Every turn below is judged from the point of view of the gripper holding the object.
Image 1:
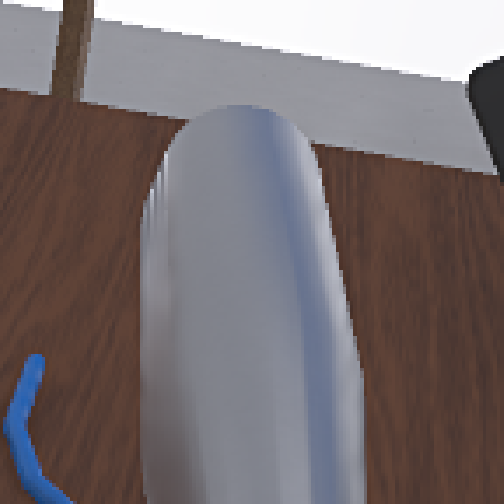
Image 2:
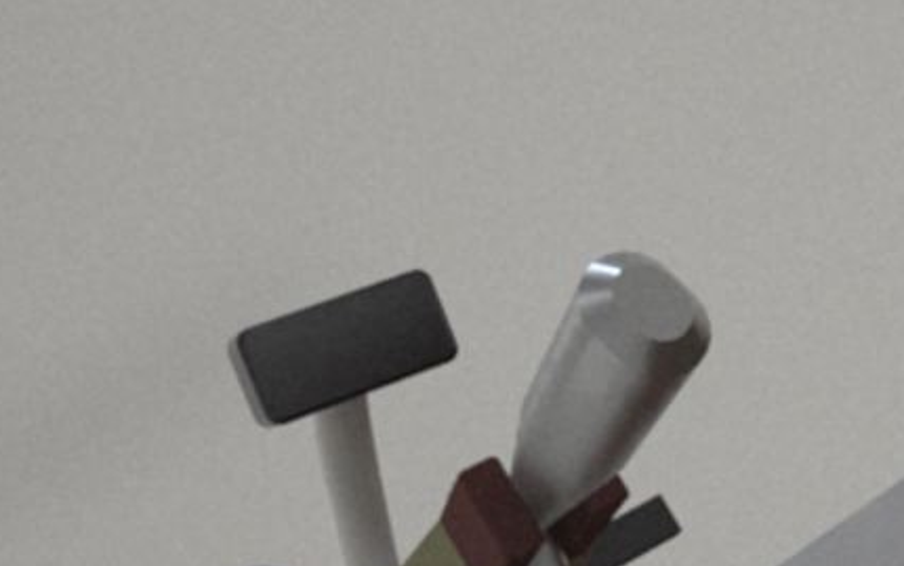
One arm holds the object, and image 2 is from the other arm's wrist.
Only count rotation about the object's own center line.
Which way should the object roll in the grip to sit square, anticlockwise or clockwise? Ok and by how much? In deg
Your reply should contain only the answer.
Anticlockwise, 15°
